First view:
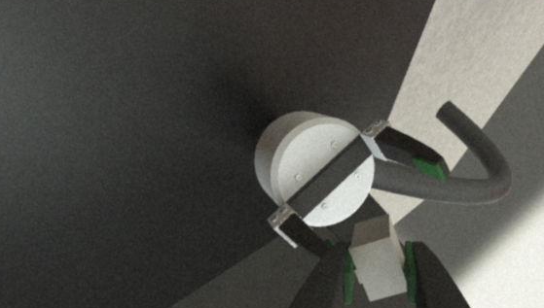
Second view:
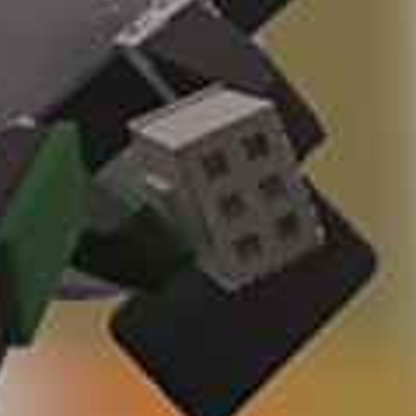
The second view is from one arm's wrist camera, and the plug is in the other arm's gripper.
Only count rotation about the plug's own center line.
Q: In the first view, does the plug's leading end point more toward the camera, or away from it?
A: Away
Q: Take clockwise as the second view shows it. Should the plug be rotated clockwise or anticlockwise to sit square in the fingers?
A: Anticlockwise
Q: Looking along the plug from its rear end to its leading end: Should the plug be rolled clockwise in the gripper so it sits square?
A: Yes
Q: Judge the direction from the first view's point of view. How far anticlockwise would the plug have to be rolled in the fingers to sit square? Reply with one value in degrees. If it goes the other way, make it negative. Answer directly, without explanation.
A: -19
